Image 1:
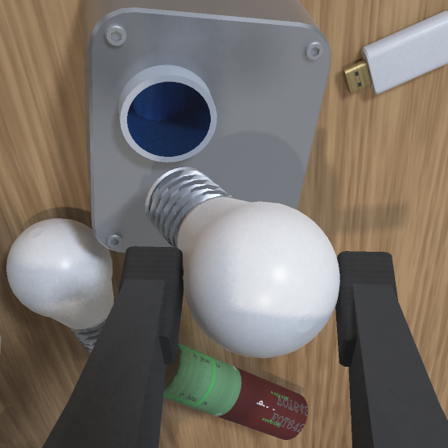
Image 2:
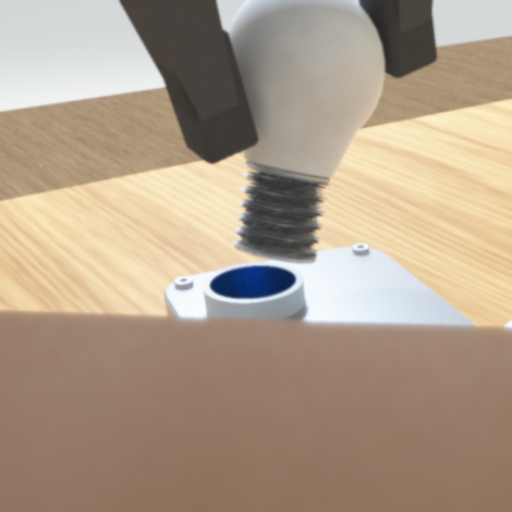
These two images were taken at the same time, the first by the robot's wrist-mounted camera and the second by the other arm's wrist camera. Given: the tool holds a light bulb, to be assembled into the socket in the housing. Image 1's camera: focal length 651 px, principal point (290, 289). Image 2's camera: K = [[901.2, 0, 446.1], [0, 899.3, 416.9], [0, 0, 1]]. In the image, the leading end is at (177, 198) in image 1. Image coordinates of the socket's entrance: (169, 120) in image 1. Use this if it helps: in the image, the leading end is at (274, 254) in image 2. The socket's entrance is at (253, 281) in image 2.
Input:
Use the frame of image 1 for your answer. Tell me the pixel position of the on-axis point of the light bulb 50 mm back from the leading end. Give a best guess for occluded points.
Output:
(304, 321)
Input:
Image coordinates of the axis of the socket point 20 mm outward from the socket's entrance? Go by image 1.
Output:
(182, 169)
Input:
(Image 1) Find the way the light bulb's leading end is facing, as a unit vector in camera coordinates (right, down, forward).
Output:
[-0.56, -0.52, 0.64]
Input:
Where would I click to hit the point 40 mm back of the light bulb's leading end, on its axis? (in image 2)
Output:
(308, 42)
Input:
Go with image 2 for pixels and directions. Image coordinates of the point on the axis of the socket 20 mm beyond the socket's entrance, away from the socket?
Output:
(241, 190)
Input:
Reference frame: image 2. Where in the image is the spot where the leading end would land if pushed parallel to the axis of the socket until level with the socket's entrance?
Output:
(280, 304)
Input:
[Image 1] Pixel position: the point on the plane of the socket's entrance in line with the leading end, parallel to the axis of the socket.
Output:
(171, 173)
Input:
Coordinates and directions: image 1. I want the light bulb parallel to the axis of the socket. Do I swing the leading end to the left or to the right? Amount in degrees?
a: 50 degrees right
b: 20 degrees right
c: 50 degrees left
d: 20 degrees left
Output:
b
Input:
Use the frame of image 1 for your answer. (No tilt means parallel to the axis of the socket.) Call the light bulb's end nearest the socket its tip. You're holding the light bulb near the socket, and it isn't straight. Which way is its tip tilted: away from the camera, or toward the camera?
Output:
away
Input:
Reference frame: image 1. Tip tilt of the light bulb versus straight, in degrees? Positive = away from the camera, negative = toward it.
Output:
+3°
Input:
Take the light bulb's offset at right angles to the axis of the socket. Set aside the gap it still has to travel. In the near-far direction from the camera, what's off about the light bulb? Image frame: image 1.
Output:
It's too far from the camera.
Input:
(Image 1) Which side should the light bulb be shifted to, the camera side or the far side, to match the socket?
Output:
The camera side, 14 mm.
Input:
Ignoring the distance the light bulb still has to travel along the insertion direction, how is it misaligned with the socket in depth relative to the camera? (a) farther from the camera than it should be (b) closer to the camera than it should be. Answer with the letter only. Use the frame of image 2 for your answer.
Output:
b
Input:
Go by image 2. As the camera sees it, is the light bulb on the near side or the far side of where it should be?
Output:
the near side
